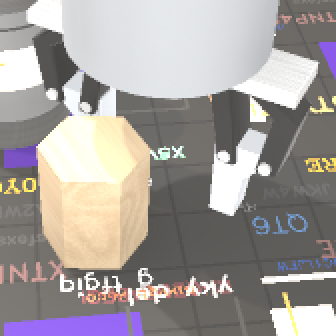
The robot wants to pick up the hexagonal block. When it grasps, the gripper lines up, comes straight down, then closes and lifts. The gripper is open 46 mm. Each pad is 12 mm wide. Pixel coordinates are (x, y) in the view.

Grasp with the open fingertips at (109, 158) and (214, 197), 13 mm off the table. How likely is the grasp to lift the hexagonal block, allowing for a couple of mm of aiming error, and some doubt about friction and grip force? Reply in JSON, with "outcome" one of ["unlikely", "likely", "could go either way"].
{"outcome": "unlikely"}
